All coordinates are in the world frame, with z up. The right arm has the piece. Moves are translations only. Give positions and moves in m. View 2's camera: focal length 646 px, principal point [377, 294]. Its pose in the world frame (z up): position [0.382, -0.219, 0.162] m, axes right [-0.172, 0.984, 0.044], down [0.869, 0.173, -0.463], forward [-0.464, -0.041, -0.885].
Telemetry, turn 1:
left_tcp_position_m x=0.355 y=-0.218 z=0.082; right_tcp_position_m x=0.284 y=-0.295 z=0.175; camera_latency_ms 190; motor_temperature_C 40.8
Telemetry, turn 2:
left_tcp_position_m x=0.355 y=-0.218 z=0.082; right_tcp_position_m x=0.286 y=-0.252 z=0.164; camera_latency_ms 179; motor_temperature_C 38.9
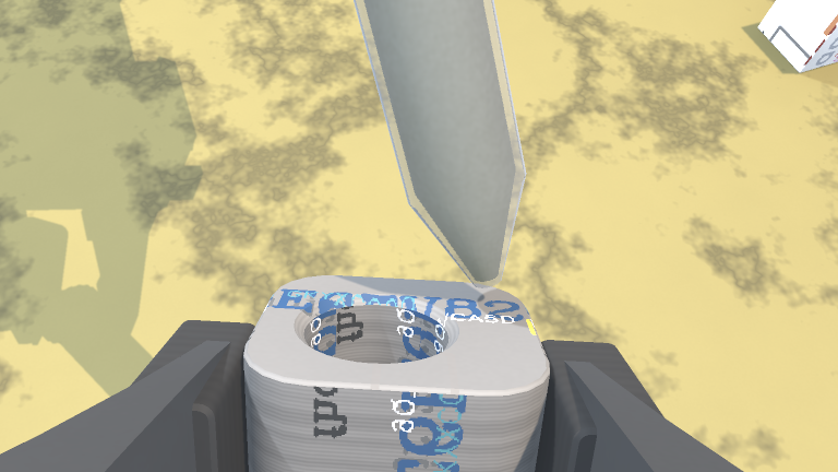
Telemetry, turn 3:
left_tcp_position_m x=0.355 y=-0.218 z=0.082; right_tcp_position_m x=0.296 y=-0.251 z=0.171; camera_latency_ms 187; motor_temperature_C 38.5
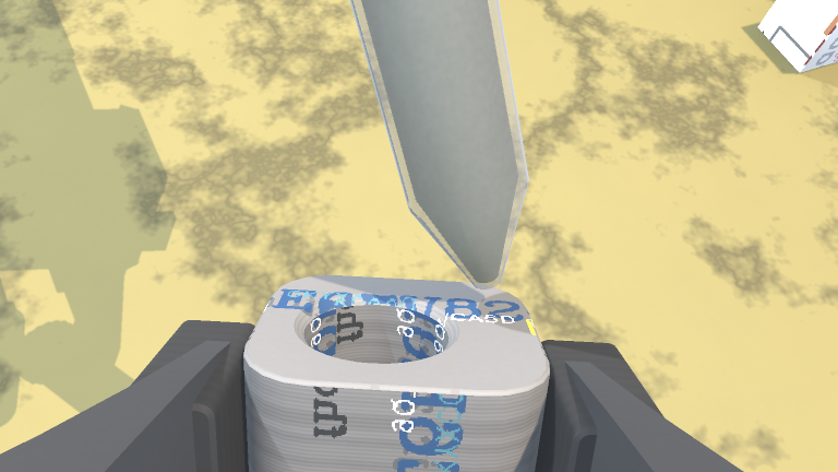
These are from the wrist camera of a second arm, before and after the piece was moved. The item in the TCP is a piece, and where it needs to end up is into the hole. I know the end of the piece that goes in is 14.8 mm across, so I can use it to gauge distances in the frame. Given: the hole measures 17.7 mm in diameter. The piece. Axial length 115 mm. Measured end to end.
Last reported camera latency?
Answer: 187 ms
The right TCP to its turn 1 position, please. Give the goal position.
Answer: x=0.284 y=-0.295 z=0.175
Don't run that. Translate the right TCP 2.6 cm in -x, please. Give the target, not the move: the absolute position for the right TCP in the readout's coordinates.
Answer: x=0.270 y=-0.251 z=0.171
